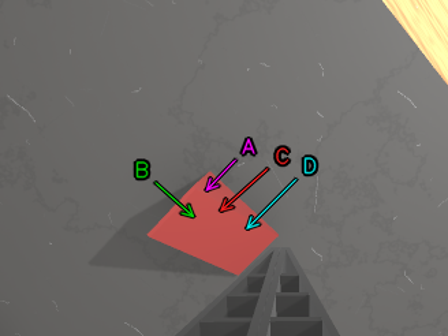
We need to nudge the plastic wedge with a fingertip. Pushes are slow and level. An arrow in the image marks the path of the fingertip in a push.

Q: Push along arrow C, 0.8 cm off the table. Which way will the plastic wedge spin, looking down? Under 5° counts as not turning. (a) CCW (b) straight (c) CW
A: b
